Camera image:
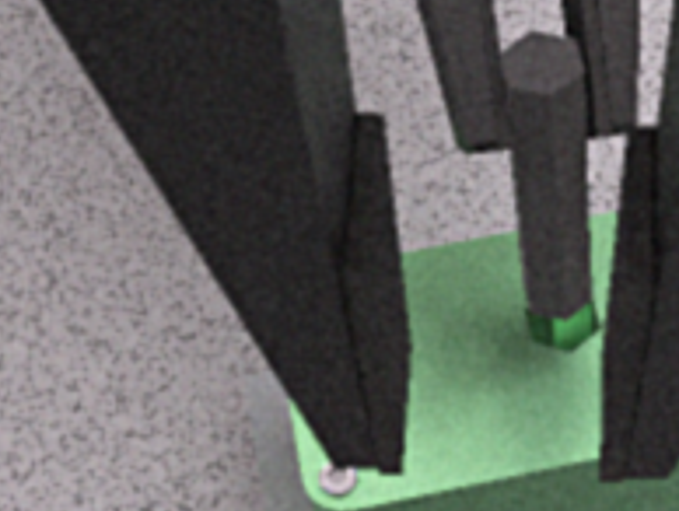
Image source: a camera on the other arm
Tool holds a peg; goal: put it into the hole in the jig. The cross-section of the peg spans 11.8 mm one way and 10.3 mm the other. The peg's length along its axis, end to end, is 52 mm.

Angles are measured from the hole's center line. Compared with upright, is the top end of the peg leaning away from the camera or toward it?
away

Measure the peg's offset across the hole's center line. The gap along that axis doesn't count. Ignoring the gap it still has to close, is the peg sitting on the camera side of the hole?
Yes

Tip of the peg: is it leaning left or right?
Right.

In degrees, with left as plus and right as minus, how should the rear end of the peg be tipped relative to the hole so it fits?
-2°

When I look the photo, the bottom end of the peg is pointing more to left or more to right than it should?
right
